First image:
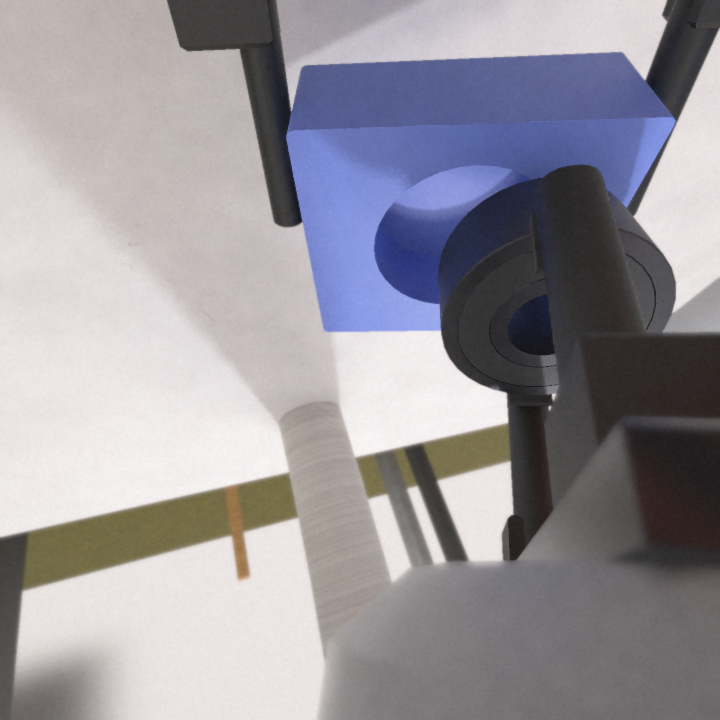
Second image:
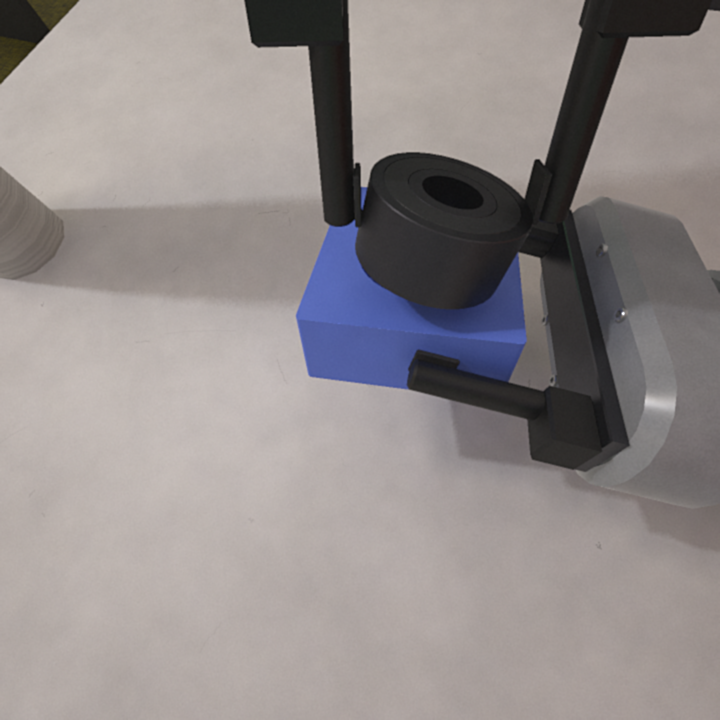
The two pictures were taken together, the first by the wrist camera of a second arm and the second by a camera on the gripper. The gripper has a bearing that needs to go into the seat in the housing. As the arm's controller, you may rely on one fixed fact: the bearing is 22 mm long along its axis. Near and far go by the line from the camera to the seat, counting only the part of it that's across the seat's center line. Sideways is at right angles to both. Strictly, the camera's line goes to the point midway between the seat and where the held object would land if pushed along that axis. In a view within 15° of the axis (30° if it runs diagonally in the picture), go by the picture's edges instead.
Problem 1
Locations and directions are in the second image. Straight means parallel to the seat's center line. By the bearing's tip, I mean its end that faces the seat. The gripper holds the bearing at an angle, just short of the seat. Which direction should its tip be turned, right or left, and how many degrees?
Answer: Right, 12 degrees
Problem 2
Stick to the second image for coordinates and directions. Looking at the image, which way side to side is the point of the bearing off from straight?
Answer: Left
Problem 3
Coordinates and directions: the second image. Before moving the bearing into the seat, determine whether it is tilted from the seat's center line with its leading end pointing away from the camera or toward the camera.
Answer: Toward
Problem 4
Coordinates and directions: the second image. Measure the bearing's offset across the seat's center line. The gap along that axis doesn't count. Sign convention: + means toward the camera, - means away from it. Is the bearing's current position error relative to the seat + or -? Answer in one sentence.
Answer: The error is +.
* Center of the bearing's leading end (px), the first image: (530, 270)
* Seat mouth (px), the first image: (460, 247)
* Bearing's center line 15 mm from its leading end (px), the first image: (543, 306)
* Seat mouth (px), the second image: (424, 253)
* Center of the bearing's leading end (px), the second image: (427, 258)
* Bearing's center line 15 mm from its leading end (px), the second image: (444, 215)
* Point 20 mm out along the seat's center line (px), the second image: (430, 201)
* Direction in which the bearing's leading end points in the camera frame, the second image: [-0.20, 0.64, 0.74]
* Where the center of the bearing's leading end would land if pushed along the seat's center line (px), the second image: (424, 283)
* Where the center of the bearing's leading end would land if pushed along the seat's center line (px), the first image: (522, 242)
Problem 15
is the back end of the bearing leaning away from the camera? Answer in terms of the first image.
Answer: no
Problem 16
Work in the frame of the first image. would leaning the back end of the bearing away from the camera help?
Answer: yes
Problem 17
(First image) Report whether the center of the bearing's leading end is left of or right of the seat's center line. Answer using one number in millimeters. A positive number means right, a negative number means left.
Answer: 15.5
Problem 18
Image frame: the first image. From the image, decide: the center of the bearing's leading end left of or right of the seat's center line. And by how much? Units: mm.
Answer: Right, 15.5 mm
